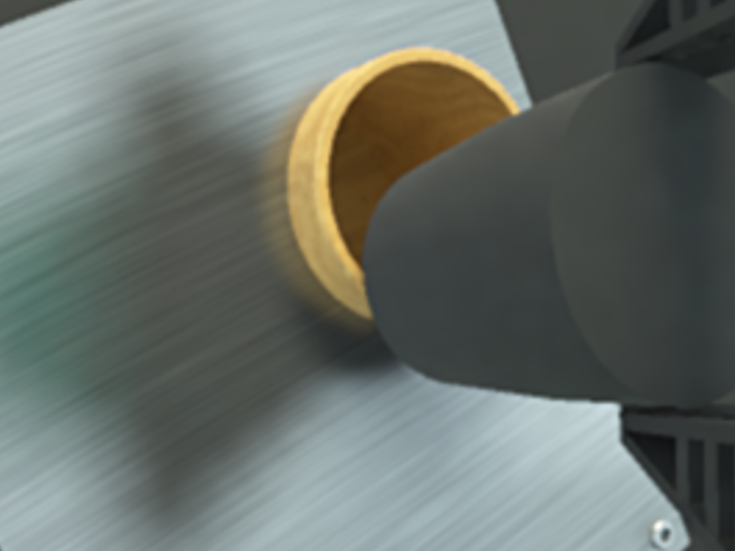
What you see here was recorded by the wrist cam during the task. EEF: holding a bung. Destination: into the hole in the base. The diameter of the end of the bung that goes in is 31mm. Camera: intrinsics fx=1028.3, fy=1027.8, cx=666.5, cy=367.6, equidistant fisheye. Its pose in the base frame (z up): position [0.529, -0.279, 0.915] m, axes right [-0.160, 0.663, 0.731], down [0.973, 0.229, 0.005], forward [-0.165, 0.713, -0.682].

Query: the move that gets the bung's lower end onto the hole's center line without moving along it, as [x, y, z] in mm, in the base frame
[-10.6, -3.4, 0.0]

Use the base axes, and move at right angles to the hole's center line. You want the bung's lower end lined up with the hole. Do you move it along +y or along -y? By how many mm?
-y, 3.4 mm

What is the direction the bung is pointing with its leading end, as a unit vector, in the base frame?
[0.04, 0.01, -1.00]
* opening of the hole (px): [439, 184]
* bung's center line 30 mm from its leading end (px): [639, 240]
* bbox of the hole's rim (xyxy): [327, 60, 536, 311]
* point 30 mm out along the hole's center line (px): [608, 146]

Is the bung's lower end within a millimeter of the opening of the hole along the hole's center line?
no
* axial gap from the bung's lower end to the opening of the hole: 3.5 mm
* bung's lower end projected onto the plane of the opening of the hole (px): [443, 274]
